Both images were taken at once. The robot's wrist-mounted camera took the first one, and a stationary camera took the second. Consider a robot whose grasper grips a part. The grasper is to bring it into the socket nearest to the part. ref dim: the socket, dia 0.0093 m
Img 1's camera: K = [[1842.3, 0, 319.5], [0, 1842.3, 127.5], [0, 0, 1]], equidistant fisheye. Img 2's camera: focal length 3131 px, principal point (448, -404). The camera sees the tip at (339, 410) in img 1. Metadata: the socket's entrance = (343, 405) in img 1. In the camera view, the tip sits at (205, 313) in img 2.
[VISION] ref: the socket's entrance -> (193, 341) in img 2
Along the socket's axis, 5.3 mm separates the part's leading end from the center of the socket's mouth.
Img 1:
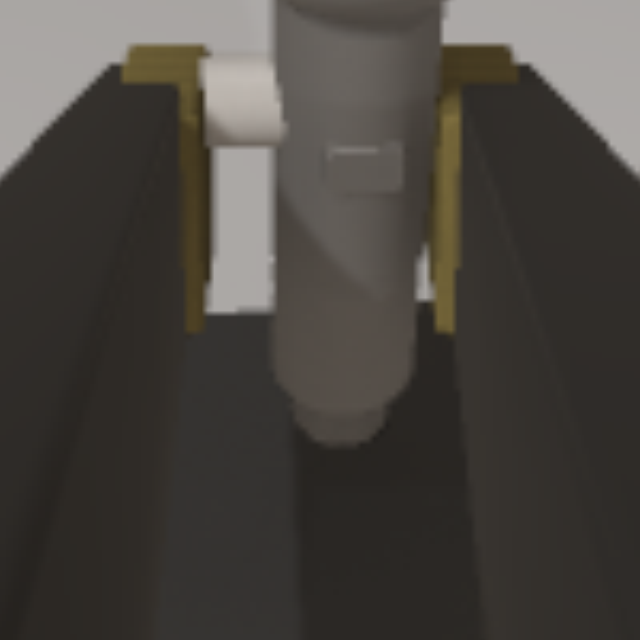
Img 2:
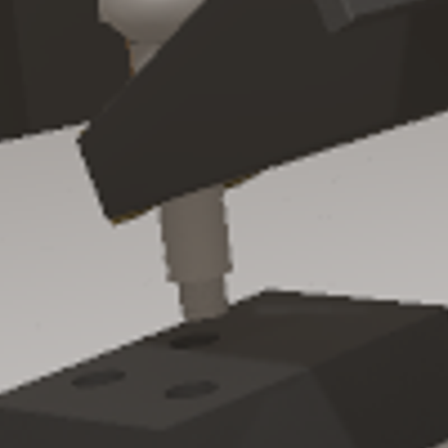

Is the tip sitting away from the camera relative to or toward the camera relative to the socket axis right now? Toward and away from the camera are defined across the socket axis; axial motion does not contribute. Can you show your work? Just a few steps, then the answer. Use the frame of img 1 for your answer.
Img 1: tip at (339, 410), socket at (343, 405)
Img 2: tip at (205, 313), socket at (193, 341)
Let g be the gap along the axis, d the offset away from img 1's camera, and s the offset to the right in img 1
s ≈ -0.3 mm
In img 1 it looks -0.5 mm out along the axis: 0.61 g + 0.79 d = -0.5
In img 2 it looks 4.2 mm out along the axis: 0.97 g + 0.2 d + 0.15 s = 4.2
Solving: g = 5.4 mm, d = -4.8 mm
So: Toward
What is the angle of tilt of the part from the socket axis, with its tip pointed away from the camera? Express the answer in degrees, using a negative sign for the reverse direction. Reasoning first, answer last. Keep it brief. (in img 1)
If it were straight, the part would be seen about 37° from end-on
It's seen about 39° from end-on
Its upper end leans 39 - 37 = 2° away from the camera, so its tip points toward the camera
So: -2
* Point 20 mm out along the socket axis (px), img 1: (345, 255)
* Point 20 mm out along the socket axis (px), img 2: (178, 227)
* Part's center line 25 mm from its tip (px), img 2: (186, 169)
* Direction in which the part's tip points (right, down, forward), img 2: [0.13, 0.99, 0.00]
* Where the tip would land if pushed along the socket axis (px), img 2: (209, 344)
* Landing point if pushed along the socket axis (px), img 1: (339, 447)
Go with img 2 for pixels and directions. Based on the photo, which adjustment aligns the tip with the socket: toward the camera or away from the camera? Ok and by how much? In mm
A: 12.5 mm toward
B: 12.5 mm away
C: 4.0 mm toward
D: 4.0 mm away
D
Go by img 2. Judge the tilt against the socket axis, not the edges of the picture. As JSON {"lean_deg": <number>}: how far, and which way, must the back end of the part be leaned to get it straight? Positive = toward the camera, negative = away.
{"lean_deg": 2}
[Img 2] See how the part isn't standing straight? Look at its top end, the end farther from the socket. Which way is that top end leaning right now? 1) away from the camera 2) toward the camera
1
